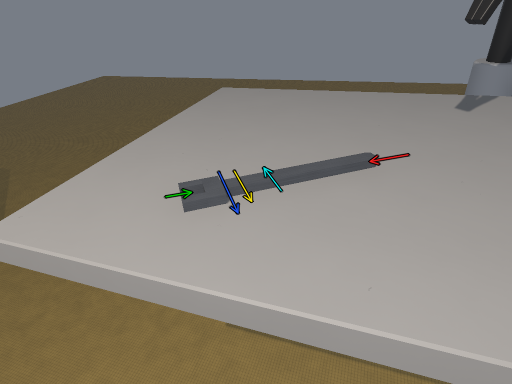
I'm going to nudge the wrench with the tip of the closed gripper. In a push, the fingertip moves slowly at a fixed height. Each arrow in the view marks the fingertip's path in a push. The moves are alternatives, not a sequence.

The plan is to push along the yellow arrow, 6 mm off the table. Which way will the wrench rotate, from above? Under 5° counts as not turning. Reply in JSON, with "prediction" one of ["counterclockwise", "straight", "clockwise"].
{"prediction": "counterclockwise"}

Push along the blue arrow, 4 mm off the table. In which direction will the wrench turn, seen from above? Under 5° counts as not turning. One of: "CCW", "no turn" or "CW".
CCW
